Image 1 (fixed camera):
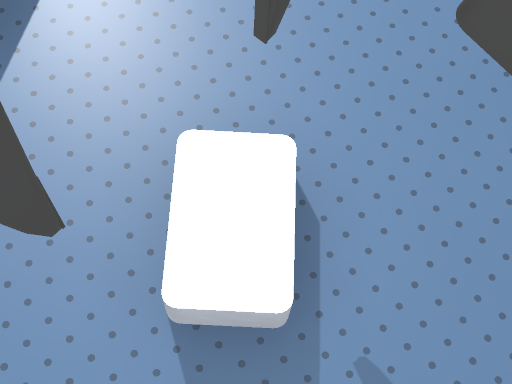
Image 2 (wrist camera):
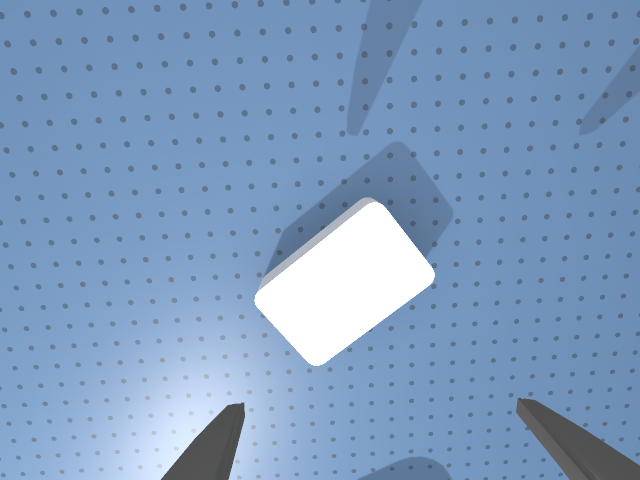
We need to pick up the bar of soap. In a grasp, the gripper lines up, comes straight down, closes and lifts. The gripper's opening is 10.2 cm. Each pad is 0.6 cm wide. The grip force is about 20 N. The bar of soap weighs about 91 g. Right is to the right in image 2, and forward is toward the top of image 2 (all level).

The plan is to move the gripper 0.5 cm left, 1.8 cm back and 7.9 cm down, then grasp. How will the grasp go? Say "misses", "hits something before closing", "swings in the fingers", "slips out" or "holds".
slips out

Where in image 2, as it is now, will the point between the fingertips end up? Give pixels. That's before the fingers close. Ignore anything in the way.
[346, 345]
